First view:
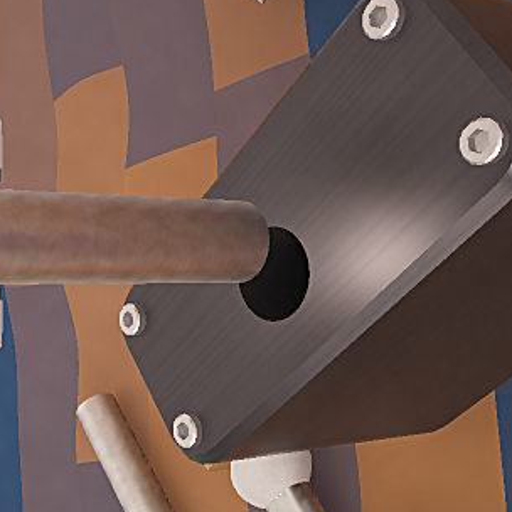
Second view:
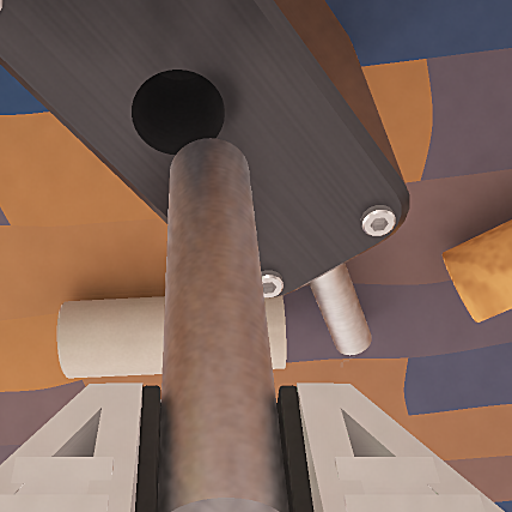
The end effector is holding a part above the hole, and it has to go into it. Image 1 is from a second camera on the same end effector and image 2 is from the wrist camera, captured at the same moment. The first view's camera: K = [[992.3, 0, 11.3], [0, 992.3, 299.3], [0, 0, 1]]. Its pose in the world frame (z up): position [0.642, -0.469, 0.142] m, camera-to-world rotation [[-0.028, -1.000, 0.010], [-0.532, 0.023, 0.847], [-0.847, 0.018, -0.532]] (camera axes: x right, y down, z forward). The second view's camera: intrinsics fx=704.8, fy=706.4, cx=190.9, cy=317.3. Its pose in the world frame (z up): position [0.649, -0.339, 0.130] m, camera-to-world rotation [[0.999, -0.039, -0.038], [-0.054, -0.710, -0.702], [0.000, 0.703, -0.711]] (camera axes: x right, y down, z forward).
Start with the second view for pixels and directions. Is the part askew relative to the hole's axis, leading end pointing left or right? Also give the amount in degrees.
0°
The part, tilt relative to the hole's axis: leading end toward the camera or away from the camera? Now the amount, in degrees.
Away, 2°
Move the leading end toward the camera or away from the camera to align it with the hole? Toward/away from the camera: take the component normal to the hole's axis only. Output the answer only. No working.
Toward
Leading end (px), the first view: [239, 241]
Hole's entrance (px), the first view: [272, 274]
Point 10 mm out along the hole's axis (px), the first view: [212, 274]
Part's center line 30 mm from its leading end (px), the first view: [16, 237]
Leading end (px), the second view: [209, 174]
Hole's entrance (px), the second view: [178, 114]
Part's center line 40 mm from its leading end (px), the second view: [220, 447]
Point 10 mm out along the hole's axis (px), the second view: [177, 157]
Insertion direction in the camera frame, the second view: [0.00, -0.70, 0.71]
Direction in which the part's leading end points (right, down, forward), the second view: [0.00, -0.68, 0.73]
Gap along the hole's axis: 8.7 mm
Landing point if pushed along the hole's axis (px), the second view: [208, 136]
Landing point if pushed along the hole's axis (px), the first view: [291, 242]
